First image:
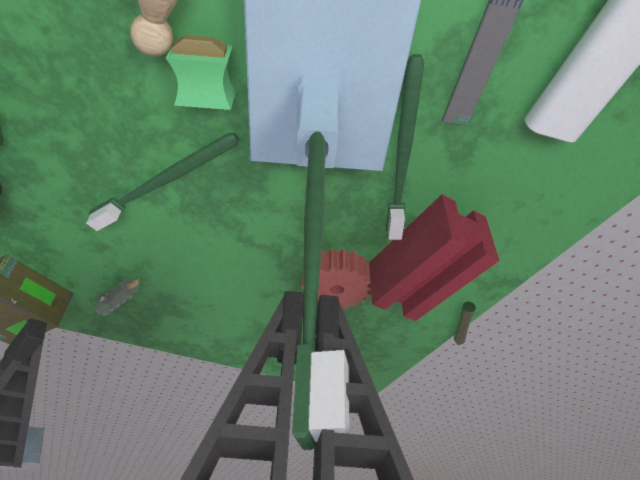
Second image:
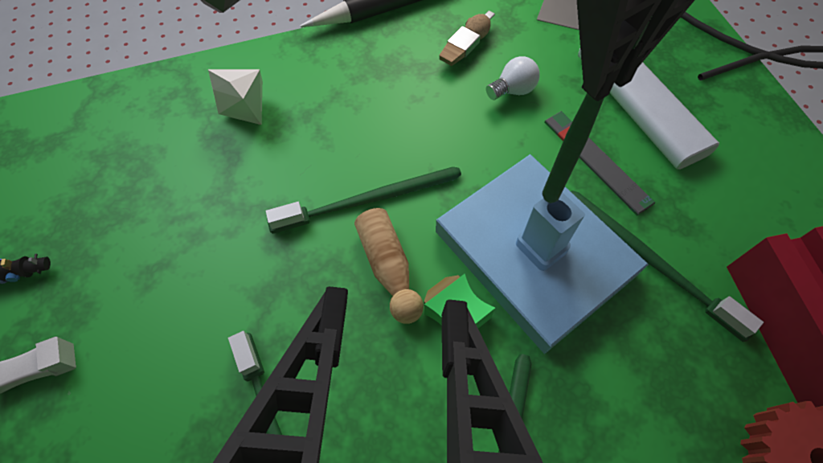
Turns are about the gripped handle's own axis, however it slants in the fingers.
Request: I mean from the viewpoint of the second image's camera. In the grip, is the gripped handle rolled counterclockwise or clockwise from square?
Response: Counterclockwise

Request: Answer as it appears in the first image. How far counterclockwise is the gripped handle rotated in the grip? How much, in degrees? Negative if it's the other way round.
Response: 18

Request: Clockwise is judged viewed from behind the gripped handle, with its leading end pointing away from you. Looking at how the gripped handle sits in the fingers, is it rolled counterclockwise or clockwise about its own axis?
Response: Counterclockwise

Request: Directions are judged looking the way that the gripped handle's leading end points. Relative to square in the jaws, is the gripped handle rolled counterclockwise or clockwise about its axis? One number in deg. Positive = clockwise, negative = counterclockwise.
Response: -18

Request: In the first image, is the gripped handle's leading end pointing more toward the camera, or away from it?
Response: Away
